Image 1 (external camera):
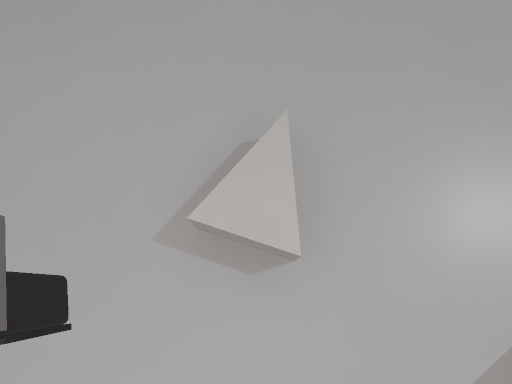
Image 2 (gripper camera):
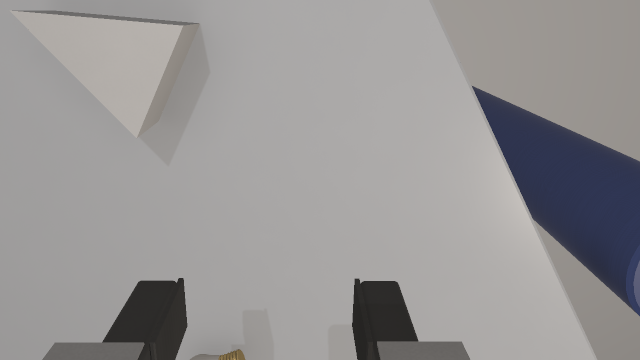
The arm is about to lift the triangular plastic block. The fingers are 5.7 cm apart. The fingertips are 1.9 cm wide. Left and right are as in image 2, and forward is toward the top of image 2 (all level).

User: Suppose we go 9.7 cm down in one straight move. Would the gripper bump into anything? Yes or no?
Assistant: No
